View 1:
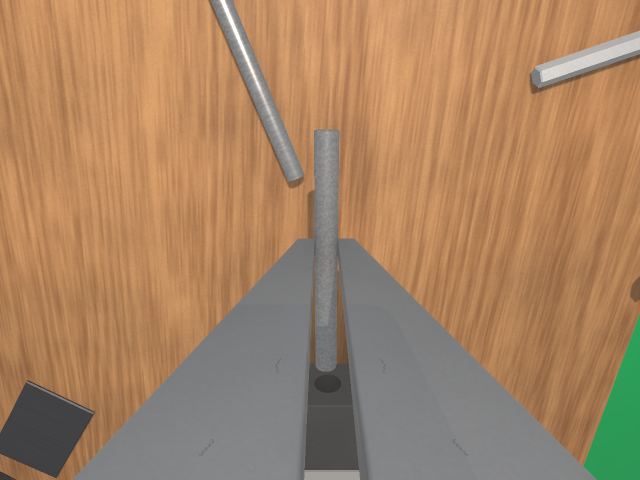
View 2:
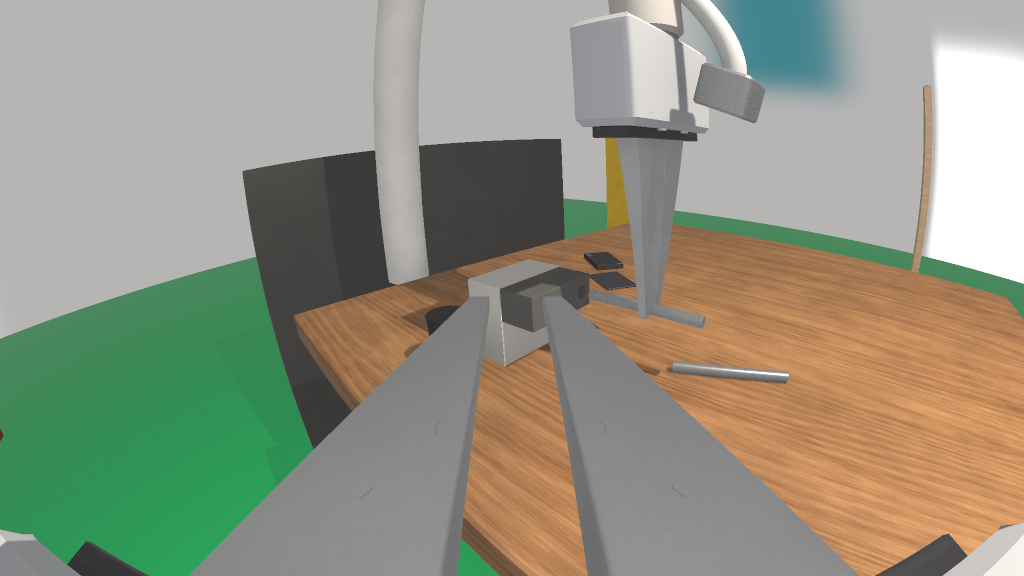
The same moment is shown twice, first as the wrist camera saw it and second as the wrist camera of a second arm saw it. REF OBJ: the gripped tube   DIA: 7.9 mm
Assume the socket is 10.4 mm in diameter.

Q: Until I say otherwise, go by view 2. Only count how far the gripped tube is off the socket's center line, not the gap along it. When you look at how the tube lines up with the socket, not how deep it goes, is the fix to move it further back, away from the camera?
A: No
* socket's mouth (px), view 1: (327, 383)
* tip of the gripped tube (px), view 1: (325, 364)
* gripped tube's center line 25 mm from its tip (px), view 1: (326, 305)
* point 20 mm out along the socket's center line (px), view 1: (328, 338)
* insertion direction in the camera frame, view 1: [0.00, 0.95, 0.30]
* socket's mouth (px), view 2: (581, 292)
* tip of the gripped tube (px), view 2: (591, 294)
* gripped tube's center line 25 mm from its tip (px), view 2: (621, 301)
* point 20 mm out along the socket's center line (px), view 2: (604, 297)
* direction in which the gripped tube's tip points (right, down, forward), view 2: [-0.71, -0.19, 0.68]
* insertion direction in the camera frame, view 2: [-0.71, -0.19, 0.68]
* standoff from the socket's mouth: 8 mm
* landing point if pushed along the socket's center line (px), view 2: (582, 291)
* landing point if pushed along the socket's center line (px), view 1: (325, 383)
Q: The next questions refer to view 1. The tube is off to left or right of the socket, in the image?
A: Left
